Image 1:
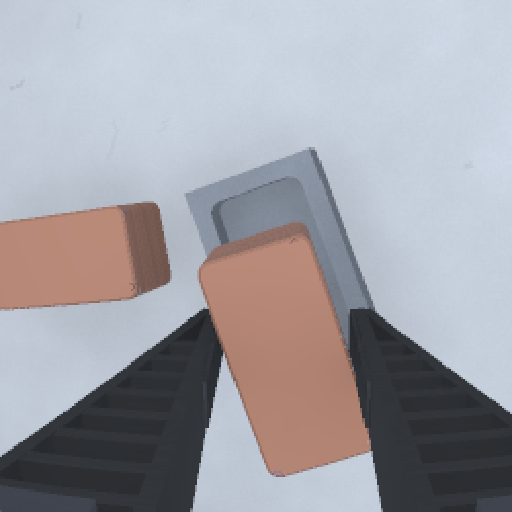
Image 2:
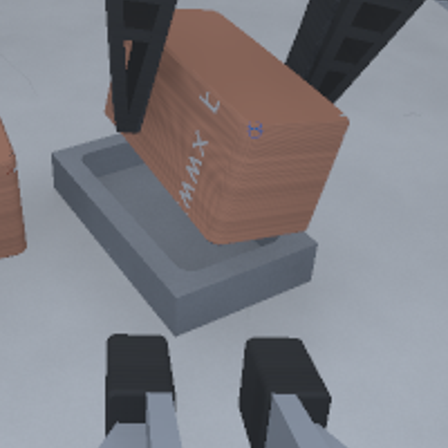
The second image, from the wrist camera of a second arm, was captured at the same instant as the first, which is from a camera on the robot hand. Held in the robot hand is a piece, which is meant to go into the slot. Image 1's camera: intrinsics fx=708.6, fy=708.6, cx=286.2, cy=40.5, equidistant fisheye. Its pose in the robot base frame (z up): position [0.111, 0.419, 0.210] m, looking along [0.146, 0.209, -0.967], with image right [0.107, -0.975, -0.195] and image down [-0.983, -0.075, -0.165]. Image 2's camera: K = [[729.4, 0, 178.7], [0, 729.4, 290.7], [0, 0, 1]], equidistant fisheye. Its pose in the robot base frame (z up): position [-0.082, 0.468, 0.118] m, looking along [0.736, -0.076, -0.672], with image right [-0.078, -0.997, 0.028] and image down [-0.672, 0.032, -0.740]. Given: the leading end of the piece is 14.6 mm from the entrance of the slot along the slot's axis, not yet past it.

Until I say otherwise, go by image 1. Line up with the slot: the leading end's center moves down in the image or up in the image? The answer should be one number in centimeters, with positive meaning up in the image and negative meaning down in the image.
1.1
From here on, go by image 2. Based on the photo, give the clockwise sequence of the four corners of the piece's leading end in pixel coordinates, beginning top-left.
[103, 111], [189, 106], [307, 230], [212, 246]
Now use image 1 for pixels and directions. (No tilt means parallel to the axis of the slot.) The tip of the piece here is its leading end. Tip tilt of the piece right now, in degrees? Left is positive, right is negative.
+11°
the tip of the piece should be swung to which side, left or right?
right
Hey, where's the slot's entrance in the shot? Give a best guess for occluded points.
[285, 283]
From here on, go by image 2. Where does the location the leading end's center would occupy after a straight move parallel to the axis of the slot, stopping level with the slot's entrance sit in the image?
[196, 216]
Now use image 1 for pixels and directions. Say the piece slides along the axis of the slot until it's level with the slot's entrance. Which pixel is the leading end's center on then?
[298, 319]
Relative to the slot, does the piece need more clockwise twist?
No.
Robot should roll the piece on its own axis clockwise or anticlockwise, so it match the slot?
anticlockwise
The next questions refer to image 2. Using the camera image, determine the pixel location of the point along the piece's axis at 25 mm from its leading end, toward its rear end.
[226, 71]
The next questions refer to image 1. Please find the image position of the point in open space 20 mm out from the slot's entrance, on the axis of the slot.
[270, 296]
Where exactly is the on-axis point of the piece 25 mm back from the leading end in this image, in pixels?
[289, 358]
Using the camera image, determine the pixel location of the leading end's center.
[288, 331]
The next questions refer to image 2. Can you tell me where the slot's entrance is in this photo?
[174, 193]
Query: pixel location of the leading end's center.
[199, 166]
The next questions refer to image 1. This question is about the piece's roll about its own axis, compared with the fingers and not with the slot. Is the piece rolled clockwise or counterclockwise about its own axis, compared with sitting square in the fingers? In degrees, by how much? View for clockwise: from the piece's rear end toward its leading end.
counterclockwise, 18°
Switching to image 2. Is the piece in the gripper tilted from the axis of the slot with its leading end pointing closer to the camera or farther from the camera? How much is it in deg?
closer, 1°
